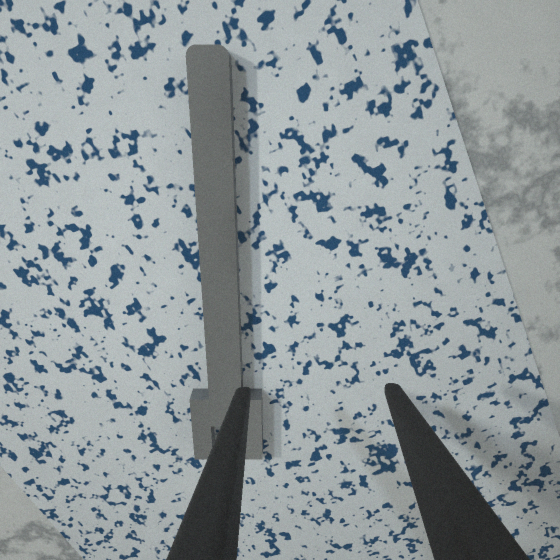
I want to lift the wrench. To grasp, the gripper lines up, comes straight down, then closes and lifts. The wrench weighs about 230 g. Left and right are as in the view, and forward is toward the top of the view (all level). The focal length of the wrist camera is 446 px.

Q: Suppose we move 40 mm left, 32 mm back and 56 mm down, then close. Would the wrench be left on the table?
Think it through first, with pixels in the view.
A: Open fingertips: [176, 378] and [270, 376]
Their height above the table: 4 mm
Way in: clear.
The fingers overlap it by 6 mm from their tips.
Width at the pads: 15 mm
Once gripped, the pads press on it head-on.
Weight: about 230 g
Center of mass: [221, 301], 40 mm horizontally from the middle of where it's gripped
The pads can hold that.
Answer: No.

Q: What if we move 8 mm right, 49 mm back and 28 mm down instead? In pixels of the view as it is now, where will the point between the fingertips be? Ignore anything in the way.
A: [327, 447]

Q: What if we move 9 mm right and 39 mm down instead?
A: [332, 336]
